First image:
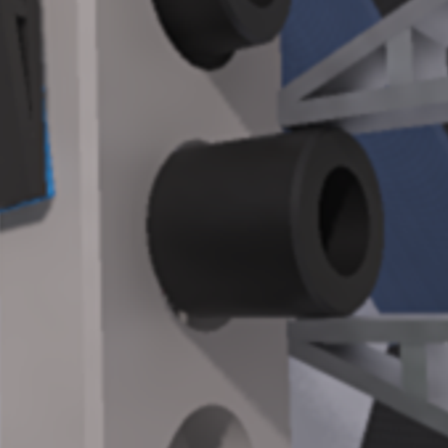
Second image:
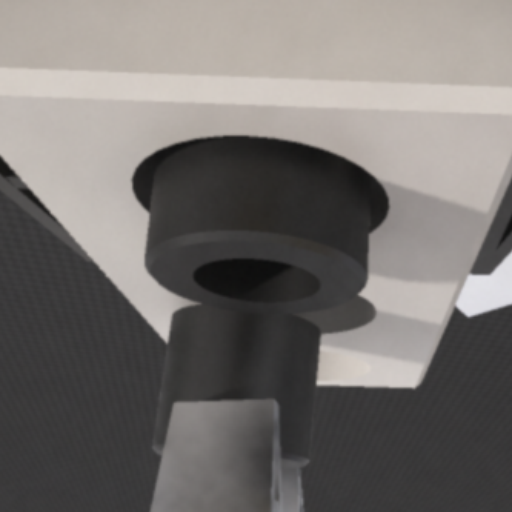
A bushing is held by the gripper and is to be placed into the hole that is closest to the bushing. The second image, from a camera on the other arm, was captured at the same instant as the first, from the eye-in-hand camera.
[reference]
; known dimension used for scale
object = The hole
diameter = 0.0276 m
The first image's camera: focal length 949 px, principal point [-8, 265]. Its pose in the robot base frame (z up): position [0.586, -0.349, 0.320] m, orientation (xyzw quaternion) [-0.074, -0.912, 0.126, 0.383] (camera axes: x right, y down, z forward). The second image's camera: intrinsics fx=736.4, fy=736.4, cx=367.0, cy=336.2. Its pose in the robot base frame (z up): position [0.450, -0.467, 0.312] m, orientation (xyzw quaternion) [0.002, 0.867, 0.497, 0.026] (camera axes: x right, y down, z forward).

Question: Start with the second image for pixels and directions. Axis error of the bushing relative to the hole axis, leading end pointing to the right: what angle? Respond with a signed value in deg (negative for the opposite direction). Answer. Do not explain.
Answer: 2
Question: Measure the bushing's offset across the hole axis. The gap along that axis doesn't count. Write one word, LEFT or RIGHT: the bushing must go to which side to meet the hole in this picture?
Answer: RIGHT
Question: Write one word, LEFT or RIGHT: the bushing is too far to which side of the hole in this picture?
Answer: LEFT
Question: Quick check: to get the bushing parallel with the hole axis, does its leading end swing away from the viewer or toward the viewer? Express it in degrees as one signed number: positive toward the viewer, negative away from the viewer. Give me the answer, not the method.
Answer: -1
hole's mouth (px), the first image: [204, 235]
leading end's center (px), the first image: [198, 231]
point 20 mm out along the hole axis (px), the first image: [341, 225]
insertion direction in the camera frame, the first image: [-0.72, 0.04, 0.69]
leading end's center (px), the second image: [247, 327]
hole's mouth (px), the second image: [289, 310]
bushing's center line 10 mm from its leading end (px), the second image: [239, 389]
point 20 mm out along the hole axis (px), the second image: [282, 436]
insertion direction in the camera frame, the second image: [0.03, -0.96, 0.28]
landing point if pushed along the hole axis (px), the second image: [248, 309]
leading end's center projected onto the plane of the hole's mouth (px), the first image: [179, 233]
